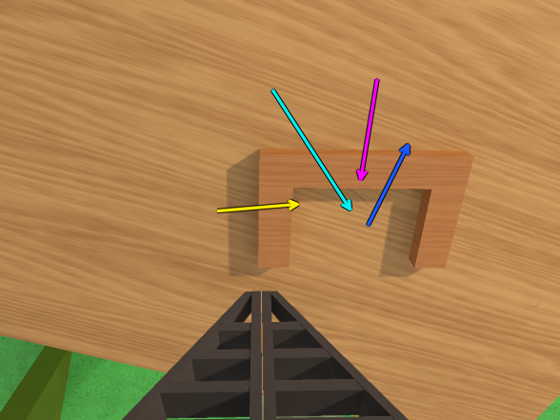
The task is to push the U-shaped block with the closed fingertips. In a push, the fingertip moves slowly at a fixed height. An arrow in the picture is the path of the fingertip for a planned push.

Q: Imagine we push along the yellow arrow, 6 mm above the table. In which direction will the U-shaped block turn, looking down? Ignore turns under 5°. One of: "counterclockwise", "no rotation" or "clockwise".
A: no rotation

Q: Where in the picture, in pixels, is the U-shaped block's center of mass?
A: (358, 197)

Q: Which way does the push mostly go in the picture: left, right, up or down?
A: right

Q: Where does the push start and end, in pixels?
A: From (218, 210) to (297, 204)
